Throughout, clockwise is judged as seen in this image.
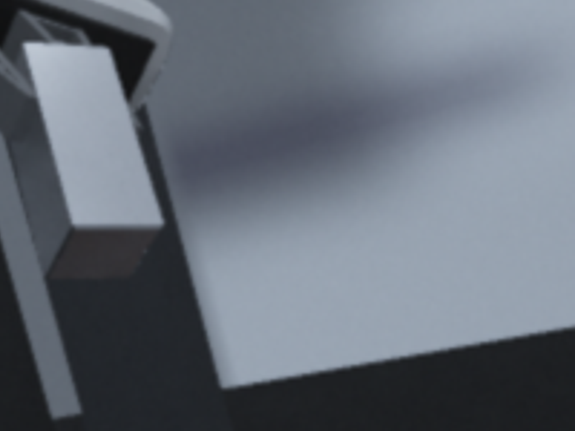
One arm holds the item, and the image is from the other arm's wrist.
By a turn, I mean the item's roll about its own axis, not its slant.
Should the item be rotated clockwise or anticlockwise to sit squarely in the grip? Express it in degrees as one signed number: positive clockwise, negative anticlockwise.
15.8

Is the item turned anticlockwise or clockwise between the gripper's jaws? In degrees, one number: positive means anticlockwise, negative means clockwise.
15.8
